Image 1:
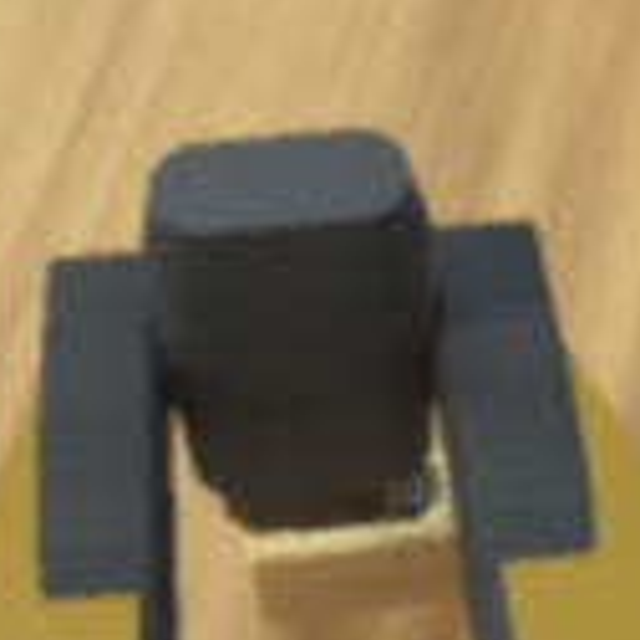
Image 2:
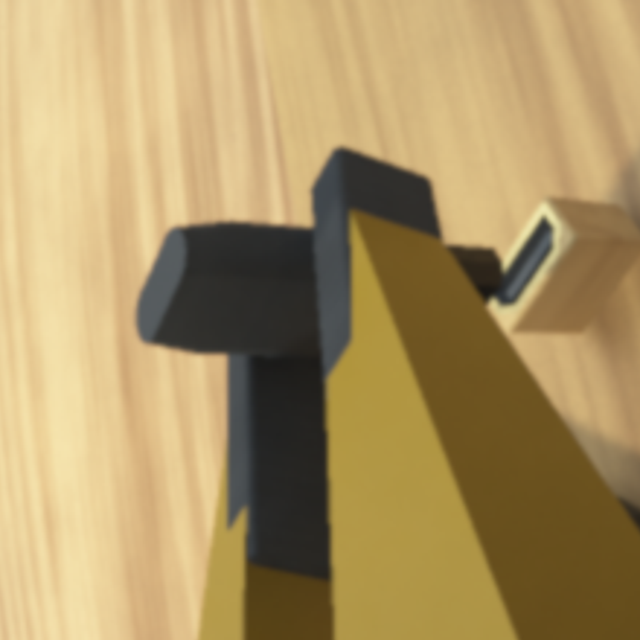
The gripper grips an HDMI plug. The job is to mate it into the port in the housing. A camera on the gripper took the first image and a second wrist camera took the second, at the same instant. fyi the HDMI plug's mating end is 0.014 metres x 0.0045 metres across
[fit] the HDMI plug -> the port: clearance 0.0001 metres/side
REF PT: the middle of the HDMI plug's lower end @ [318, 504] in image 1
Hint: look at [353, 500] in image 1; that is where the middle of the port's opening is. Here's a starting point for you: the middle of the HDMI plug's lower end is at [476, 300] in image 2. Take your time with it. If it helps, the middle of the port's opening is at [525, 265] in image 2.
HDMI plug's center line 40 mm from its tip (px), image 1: [280, 200]
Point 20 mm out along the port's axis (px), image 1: [348, 385]
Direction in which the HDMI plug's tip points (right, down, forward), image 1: [-0.02, 0.53, 0.85]
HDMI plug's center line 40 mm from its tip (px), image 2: [178, 287]
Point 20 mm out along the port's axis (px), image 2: [402, 258]
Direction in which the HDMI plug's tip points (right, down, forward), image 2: [0.79, 0.07, 0.60]
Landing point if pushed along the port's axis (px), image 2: [528, 302]
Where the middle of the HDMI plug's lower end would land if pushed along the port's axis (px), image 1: [322, 550]
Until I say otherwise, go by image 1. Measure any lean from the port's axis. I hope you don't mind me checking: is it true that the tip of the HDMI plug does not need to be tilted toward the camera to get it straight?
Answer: Yes
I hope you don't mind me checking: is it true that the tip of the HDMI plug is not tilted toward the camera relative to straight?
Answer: No
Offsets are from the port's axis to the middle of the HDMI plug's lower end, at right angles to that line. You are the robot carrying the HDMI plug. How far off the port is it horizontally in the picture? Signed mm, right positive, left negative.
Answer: -2.6 mm
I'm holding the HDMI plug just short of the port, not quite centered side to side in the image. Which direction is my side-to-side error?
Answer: Leftward.
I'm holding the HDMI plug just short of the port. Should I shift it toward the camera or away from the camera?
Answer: I should shift it away from the camera.
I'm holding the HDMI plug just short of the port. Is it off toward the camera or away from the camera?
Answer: It's off toward the camera.
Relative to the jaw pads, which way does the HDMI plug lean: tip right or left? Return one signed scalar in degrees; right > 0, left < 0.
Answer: 1
